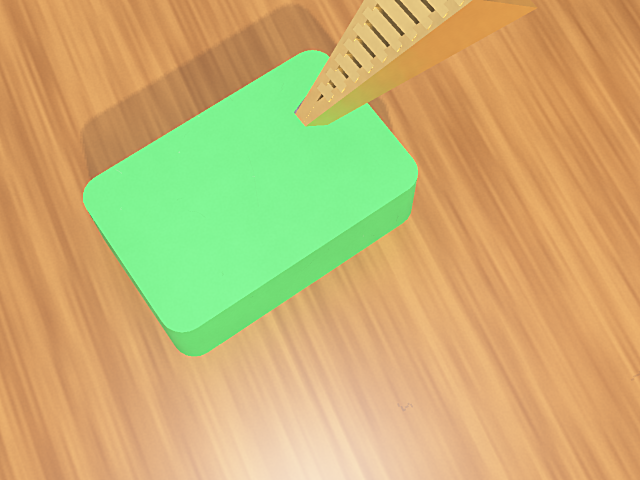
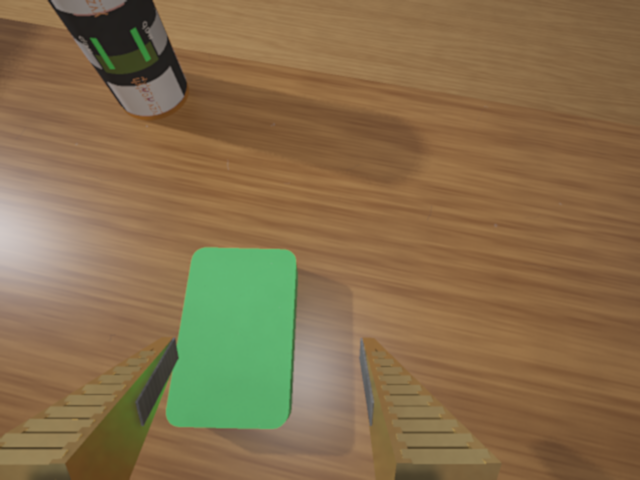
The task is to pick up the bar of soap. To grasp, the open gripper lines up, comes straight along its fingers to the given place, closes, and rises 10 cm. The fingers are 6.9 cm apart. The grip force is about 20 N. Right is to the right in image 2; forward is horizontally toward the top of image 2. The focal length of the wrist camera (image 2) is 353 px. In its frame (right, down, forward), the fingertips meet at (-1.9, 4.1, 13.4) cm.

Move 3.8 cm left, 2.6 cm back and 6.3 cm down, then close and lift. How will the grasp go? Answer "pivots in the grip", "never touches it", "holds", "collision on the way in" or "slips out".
collision on the way in

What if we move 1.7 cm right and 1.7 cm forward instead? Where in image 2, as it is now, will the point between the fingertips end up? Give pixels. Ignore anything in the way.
(314, 303)

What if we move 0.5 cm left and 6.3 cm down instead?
(274, 359)

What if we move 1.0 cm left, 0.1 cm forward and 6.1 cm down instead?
(263, 358)

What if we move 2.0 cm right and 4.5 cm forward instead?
(322, 239)

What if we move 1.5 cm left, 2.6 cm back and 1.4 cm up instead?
(211, 428)

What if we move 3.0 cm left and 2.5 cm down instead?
(208, 353)
